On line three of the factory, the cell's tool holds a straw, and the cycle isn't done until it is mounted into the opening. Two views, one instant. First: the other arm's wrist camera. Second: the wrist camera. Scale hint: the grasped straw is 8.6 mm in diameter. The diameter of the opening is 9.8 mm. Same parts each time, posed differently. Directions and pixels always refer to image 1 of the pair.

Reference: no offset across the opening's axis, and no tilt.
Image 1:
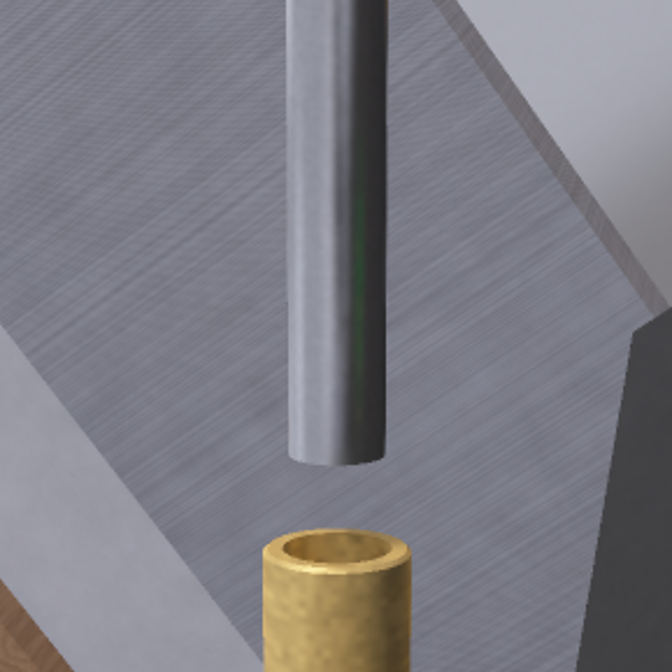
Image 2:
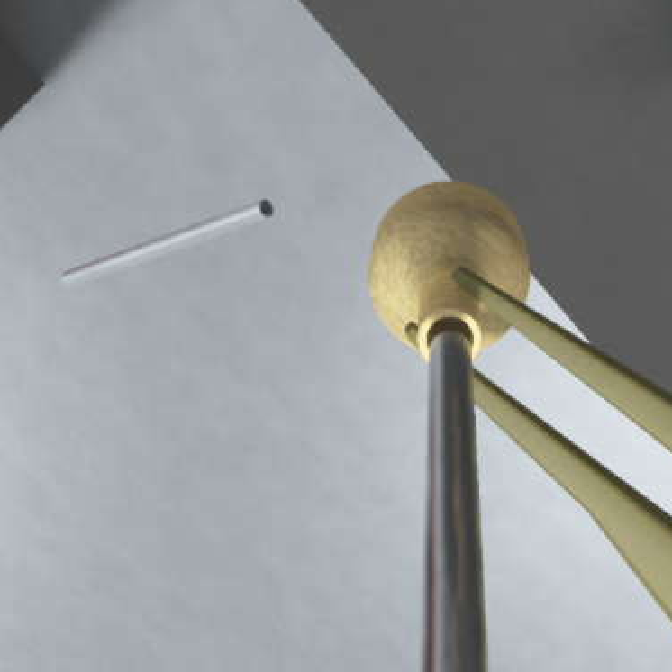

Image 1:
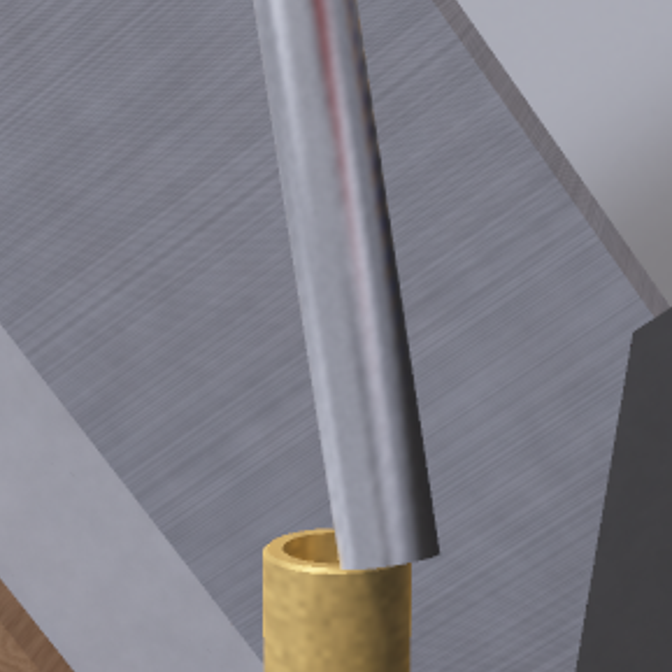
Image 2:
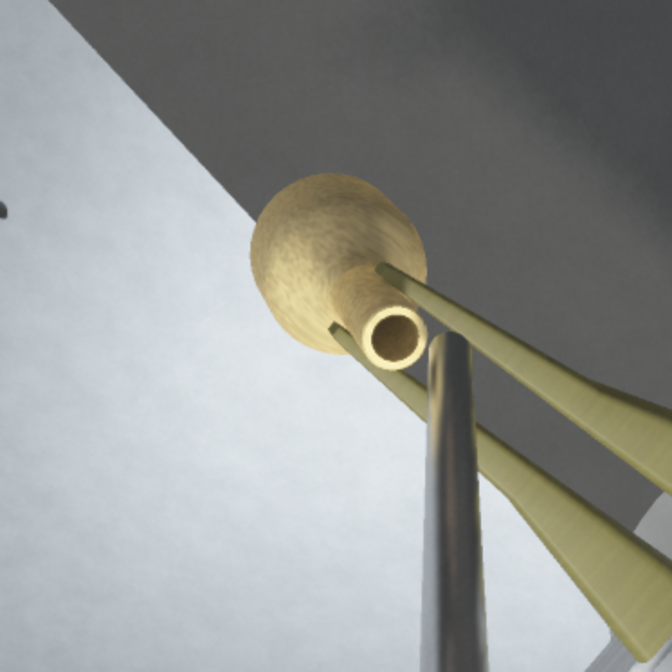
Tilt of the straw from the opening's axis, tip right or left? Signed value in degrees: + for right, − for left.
9

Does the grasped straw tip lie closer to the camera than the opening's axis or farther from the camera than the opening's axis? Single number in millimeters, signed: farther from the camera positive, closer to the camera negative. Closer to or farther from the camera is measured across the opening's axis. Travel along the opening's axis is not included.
-10.2

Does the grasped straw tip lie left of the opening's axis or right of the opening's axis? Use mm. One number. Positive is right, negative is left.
4.6
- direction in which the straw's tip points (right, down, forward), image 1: [0.15, 0.99, 0.07]

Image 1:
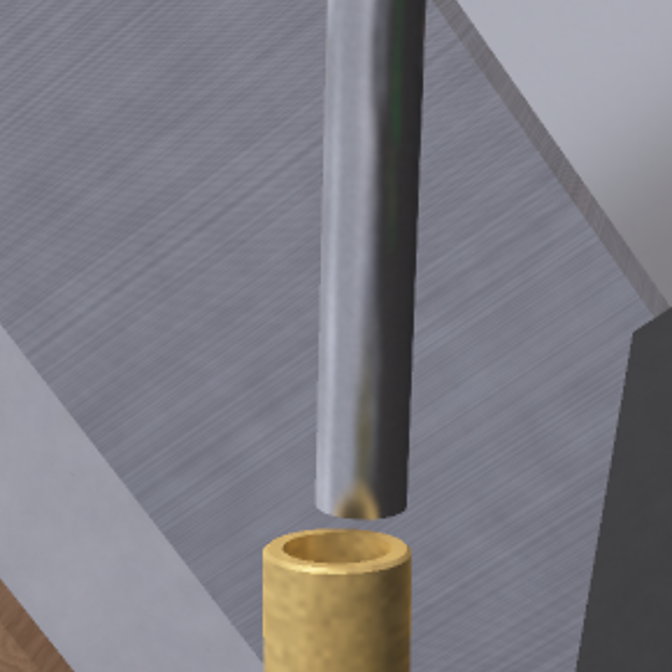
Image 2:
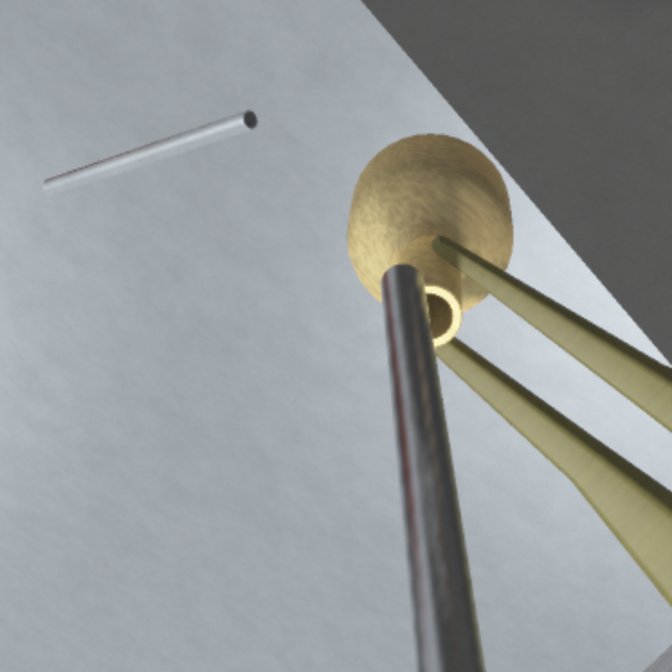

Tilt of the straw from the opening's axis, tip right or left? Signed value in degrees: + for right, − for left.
-2

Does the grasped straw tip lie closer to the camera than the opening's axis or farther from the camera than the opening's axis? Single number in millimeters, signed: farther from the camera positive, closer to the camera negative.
8.6

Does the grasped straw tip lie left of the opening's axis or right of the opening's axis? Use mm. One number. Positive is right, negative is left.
2.2
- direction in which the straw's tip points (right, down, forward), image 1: [-0.03, 0.94, 0.33]

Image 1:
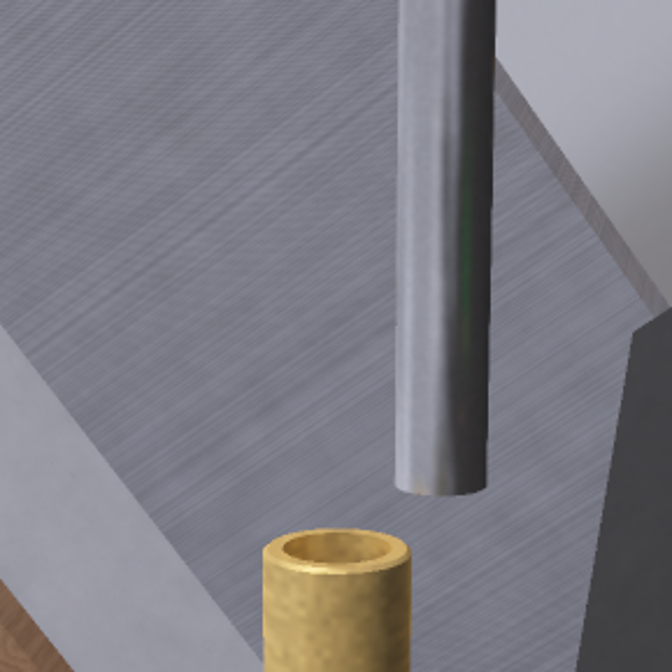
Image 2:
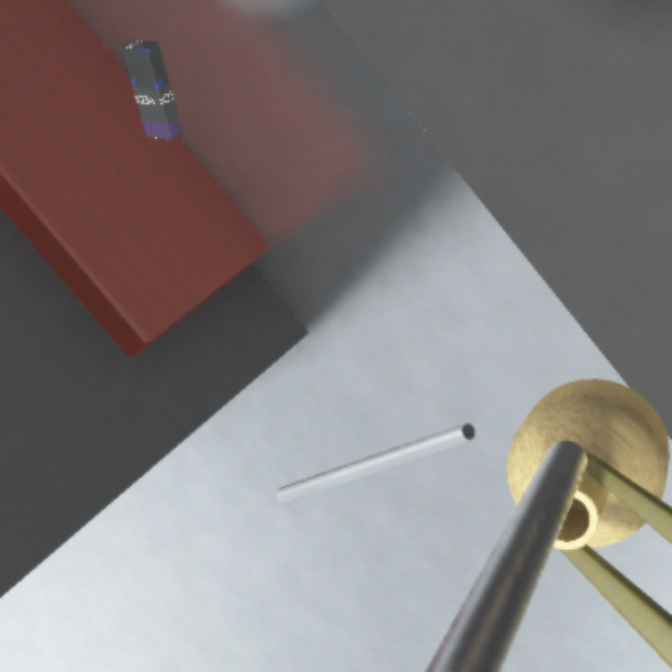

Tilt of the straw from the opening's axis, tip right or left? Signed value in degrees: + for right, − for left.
0

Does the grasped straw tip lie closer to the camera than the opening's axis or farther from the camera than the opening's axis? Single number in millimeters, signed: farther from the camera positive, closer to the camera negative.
8.6

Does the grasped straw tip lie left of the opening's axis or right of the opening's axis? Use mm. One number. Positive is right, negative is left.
9.4
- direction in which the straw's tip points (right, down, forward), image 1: [0.00, 0.96, 0.27]

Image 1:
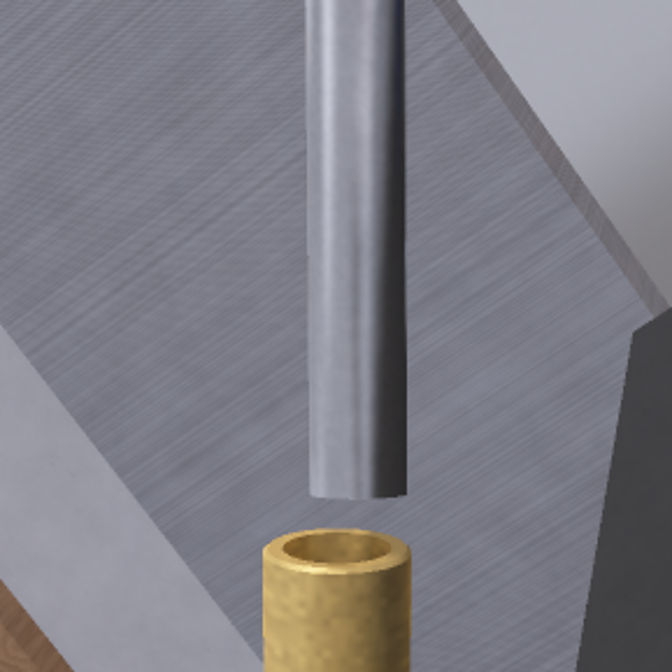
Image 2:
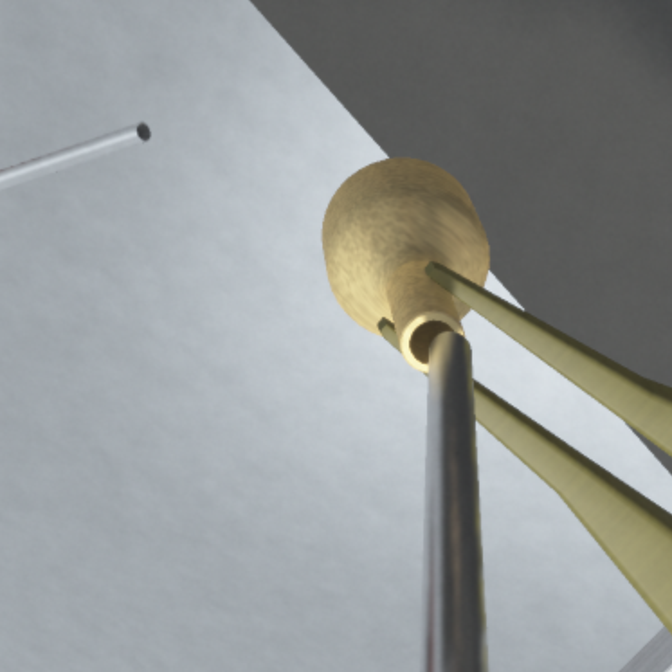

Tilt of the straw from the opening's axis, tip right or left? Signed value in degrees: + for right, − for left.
0

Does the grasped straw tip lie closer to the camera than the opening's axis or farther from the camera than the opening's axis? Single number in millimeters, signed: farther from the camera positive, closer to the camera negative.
-2.0

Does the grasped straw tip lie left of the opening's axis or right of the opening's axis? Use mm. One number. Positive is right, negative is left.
1.9
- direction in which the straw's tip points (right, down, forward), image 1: [0.01, 0.99, 0.13]

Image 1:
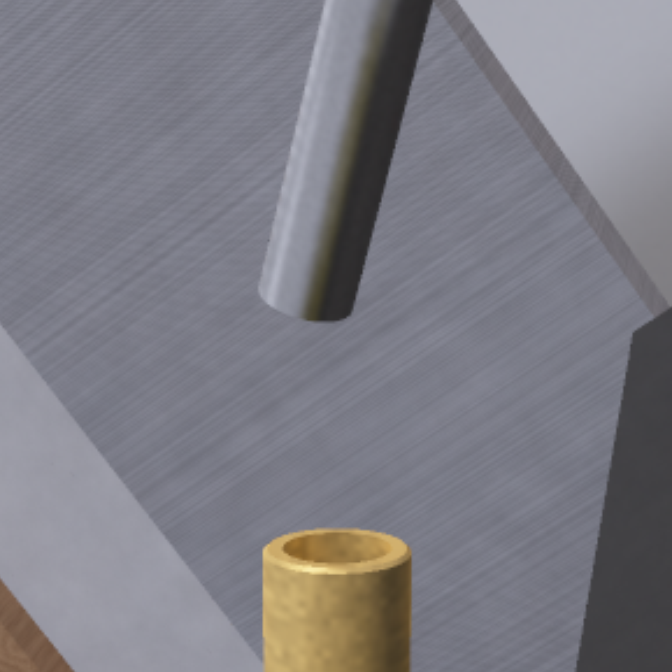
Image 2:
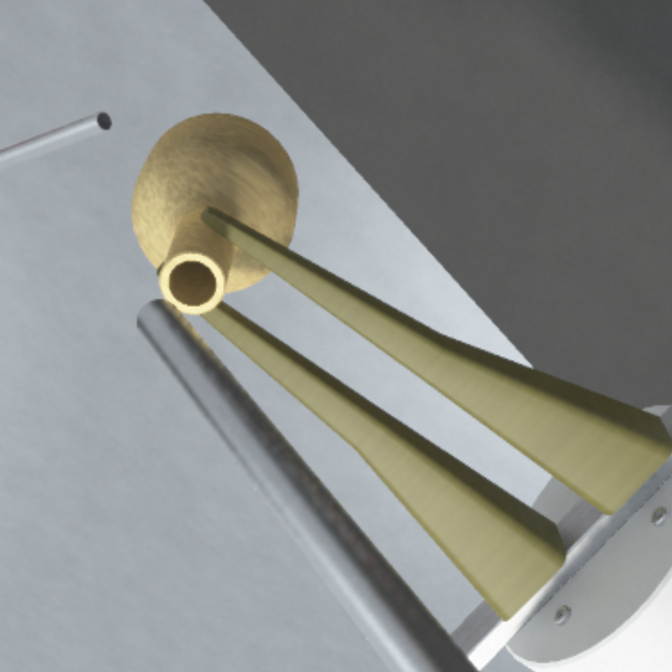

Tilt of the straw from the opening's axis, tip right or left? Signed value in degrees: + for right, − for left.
-13

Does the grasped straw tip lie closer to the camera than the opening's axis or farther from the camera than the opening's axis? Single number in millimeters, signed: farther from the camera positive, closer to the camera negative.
3.3

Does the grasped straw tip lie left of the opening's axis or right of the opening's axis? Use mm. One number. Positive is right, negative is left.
-2.7
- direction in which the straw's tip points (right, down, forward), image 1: [-0.22, 0.82, 0.52]
